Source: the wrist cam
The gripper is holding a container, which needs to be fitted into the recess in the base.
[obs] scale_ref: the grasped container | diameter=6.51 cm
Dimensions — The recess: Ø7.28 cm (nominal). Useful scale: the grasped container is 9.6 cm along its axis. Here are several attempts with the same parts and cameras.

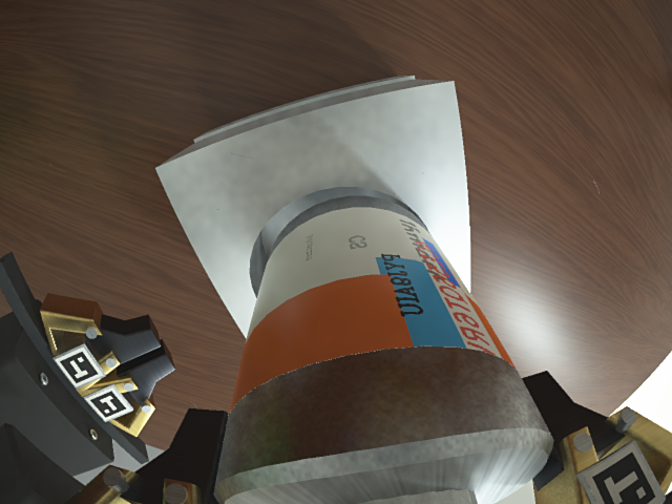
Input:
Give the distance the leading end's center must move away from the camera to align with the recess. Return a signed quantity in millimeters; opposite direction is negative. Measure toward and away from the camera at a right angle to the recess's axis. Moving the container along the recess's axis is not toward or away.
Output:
+0.8

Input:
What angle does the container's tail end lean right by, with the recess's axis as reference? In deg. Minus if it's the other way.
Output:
-2

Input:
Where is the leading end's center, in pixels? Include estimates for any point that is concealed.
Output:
(353, 276)

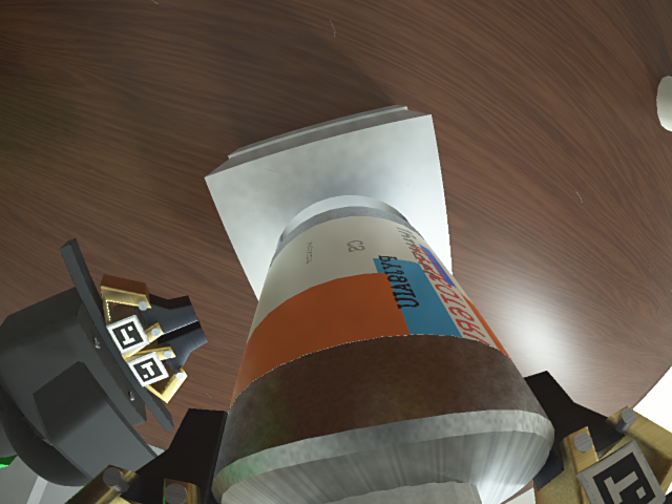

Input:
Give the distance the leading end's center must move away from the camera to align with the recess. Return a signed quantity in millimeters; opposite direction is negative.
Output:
+10.2

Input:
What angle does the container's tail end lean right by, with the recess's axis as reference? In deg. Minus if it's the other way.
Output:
+1

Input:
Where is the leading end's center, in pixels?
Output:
(352, 286)

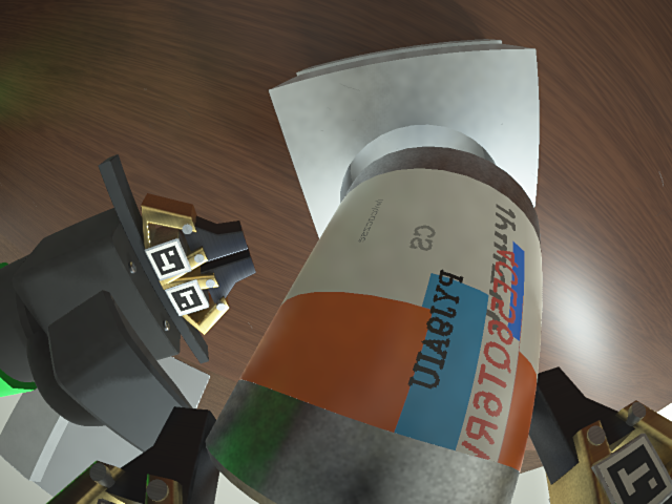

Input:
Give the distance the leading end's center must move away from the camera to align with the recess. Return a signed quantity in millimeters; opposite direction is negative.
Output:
+9.3

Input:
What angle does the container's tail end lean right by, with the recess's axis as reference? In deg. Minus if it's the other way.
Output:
-16

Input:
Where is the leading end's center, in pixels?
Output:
(440, 230)

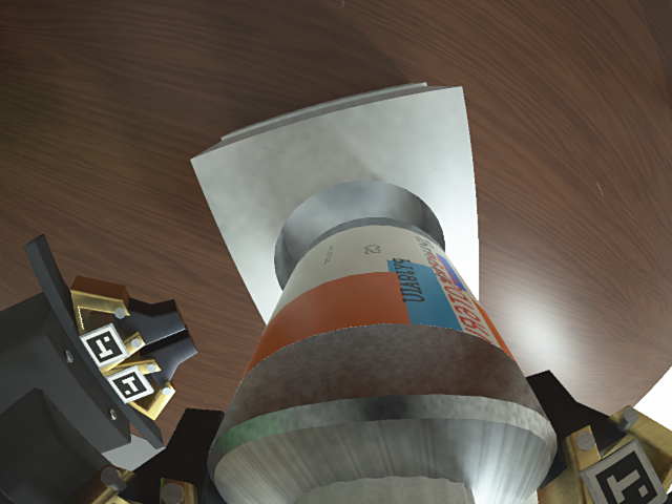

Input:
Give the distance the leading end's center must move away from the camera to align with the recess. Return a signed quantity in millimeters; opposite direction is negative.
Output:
-7.2

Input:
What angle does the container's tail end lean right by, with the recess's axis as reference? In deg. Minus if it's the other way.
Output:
-4

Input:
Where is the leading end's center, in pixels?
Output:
(373, 296)

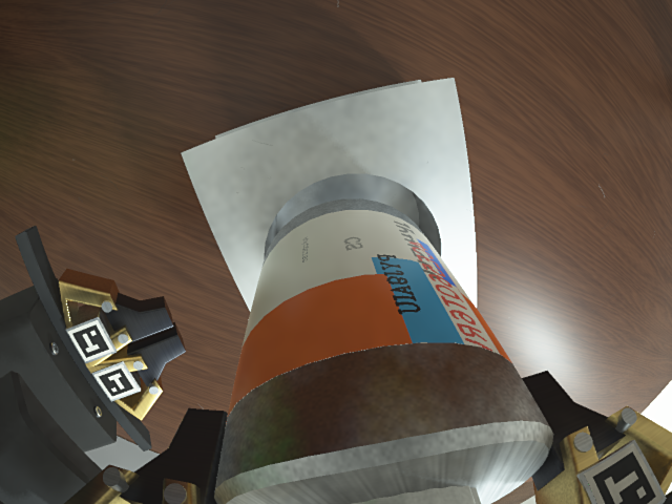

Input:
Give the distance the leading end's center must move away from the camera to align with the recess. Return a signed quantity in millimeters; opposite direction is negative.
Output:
-1.6

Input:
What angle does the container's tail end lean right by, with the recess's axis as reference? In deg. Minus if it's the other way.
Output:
+2

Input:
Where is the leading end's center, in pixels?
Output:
(348, 279)

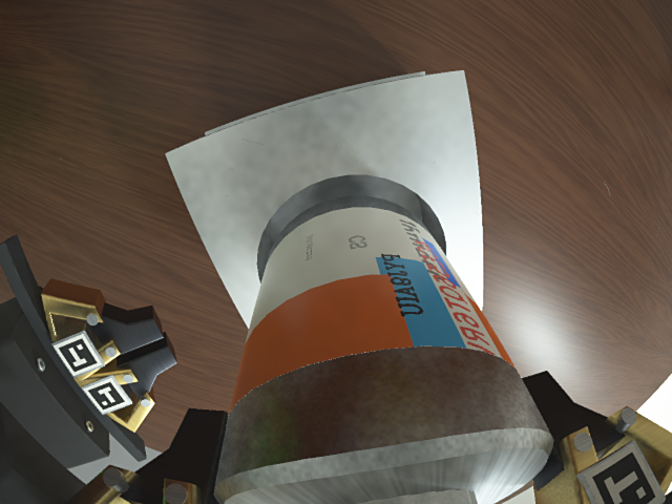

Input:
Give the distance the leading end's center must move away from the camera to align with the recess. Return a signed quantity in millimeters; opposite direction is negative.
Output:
-2.6

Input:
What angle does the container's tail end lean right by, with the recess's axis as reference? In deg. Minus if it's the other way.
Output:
0

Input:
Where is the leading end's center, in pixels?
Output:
(353, 276)
